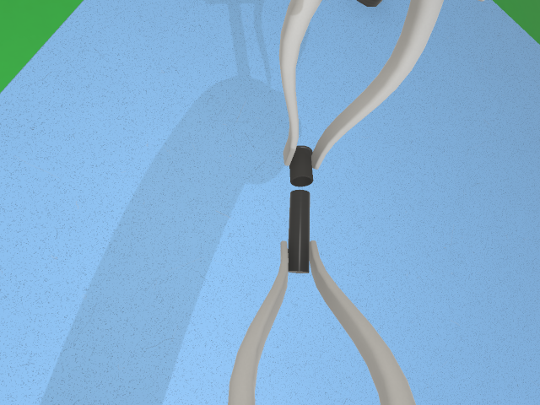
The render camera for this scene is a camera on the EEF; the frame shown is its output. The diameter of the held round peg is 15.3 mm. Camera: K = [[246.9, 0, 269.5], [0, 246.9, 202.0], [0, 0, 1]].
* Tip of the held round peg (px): (300, 193)
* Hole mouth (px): (301, 181)
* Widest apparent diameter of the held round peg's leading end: 20 px
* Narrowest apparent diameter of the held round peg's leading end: 8 px
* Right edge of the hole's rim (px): (311, 181)
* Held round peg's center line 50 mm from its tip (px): (298, 258)
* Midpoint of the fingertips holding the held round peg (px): (297, 247)
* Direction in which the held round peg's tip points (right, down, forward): [0.07, -0.93, 0.35]
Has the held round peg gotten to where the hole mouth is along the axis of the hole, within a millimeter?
No
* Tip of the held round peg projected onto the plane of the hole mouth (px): (299, 180)
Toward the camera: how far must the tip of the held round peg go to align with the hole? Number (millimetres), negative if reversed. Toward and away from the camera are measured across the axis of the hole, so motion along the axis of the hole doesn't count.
-2.0
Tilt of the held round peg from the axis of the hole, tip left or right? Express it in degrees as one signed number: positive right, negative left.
5
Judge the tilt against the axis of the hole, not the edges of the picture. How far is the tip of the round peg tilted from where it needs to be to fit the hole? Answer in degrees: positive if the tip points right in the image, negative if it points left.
+5°
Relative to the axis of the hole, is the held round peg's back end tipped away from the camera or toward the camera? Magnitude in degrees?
Away, 2°
